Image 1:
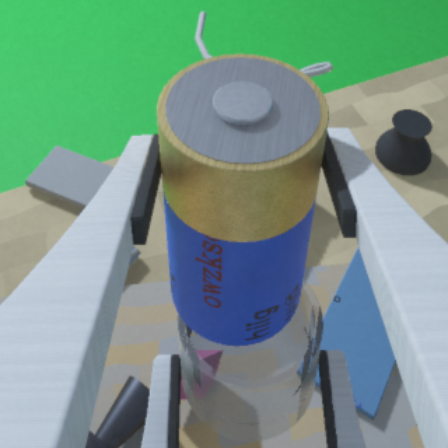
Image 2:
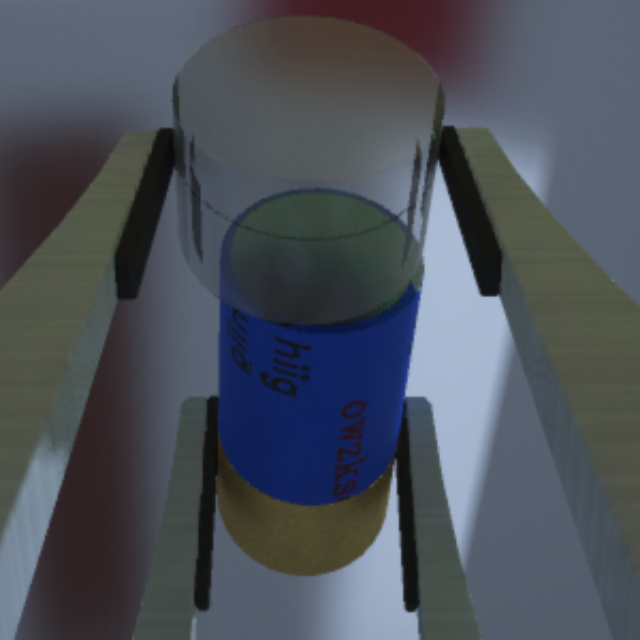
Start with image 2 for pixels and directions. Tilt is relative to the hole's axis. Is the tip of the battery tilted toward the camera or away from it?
away

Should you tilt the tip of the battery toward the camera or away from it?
toward

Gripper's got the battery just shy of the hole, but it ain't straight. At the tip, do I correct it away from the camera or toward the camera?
Toward

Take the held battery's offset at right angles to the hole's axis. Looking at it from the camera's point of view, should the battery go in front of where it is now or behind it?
front

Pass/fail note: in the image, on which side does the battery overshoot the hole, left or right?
Right

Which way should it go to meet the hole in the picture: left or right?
Left

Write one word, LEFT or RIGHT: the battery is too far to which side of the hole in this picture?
RIGHT
